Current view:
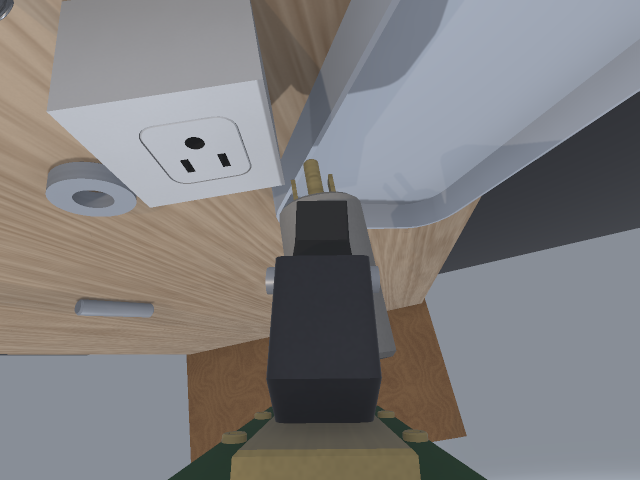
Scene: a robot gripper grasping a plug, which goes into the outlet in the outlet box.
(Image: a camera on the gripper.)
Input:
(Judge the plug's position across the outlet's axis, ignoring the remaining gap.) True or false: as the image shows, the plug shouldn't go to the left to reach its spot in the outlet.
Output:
False
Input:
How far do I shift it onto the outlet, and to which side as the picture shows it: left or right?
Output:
35 mm to the left
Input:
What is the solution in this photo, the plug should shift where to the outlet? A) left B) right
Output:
A
